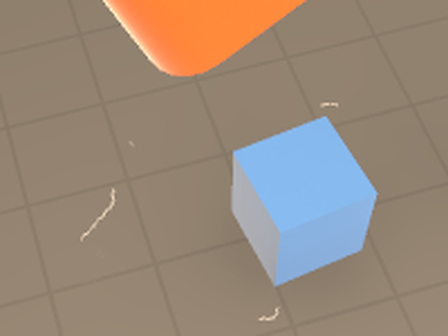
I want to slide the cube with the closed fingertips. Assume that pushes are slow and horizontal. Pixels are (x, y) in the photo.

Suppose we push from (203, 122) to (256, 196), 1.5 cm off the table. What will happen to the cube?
It slides, and turns counterclockwise by about 40° (seen from above).
